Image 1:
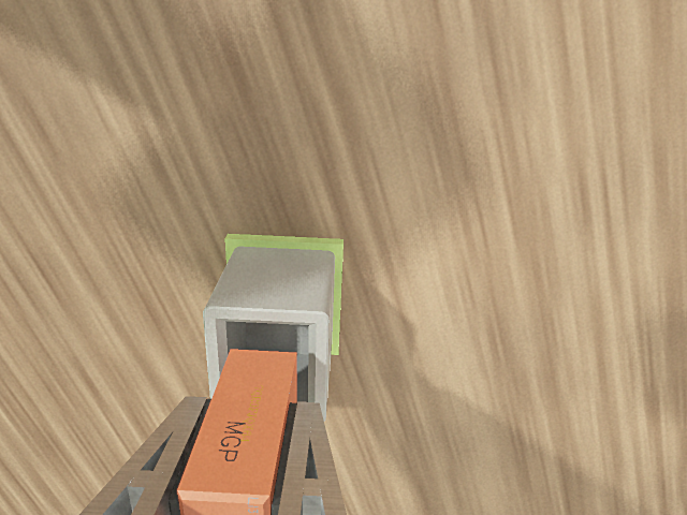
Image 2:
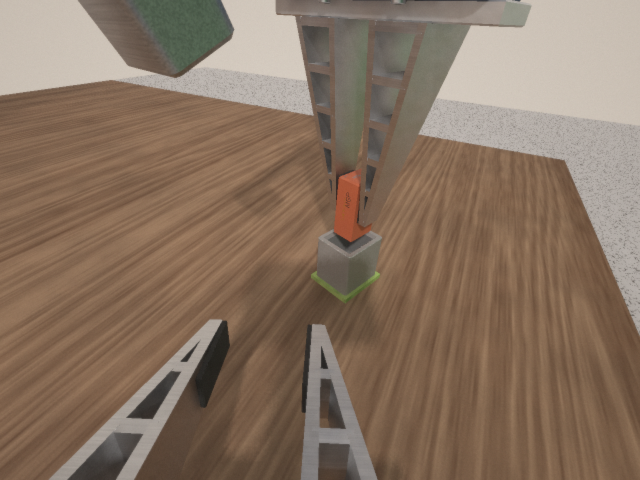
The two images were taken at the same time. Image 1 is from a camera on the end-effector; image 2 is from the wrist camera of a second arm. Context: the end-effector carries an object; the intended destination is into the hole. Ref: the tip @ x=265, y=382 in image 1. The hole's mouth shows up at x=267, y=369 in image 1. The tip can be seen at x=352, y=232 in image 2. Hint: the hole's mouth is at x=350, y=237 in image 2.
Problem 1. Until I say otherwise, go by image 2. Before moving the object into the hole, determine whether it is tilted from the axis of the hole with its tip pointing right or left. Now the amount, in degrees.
1° left
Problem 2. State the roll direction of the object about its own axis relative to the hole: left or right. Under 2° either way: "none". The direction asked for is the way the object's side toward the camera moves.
none
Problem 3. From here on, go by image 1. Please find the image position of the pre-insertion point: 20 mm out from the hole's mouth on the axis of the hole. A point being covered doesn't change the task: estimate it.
x=249, y=440
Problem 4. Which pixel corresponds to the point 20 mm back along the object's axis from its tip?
x=246, y=457
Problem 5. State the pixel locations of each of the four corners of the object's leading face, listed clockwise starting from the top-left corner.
x=235, y=350, x=292, y=353, x=293, y=412, x=239, y=409
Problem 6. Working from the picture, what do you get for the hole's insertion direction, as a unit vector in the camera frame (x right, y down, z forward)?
[0.03, -0.44, 0.90]
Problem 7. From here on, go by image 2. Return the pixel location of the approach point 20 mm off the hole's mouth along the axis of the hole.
x=354, y=207
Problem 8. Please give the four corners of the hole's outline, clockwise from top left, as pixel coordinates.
x=327, y=237, x=351, y=224, x=373, y=236, x=349, y=251
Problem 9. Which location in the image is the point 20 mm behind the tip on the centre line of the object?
x=356, y=202
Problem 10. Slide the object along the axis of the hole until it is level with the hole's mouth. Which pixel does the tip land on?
x=351, y=236
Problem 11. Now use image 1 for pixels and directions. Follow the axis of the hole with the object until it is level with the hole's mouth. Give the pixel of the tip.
x=267, y=373
